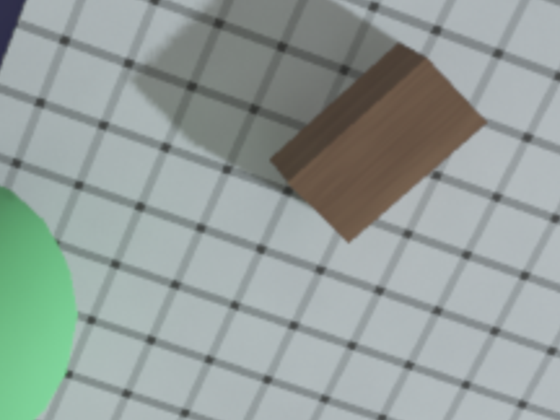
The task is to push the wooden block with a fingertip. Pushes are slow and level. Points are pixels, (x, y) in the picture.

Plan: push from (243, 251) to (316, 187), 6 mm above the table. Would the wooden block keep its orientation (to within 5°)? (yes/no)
yes
